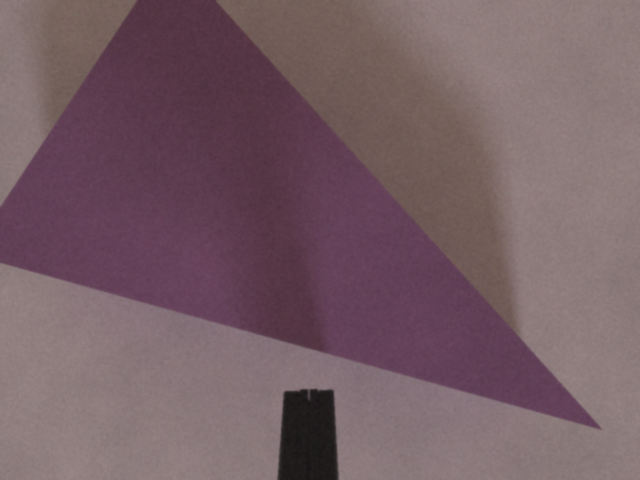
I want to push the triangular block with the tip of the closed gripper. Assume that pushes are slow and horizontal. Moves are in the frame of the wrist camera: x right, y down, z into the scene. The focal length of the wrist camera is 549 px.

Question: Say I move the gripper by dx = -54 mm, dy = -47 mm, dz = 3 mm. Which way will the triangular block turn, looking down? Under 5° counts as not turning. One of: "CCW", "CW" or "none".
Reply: CW

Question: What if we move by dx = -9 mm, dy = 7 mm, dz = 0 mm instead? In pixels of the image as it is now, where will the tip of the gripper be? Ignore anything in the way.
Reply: (267, 467)
